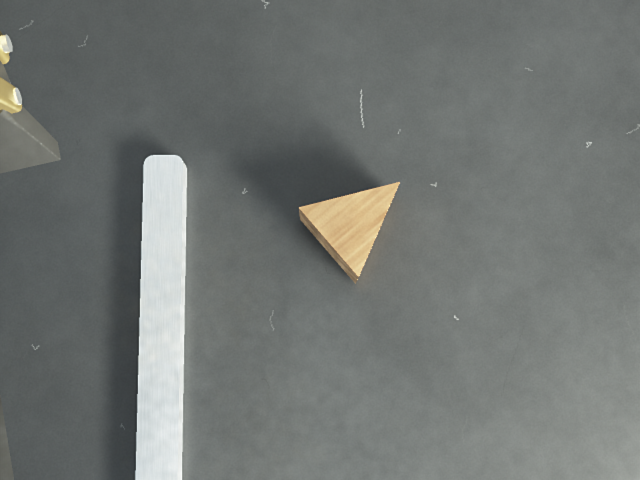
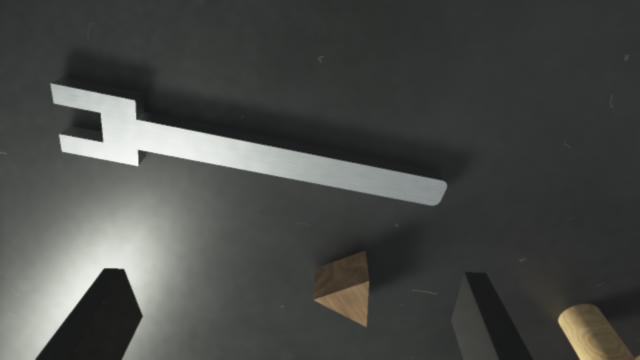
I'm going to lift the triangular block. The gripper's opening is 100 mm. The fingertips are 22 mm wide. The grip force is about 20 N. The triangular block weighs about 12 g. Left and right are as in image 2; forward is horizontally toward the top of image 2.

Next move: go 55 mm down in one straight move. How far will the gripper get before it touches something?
All the way
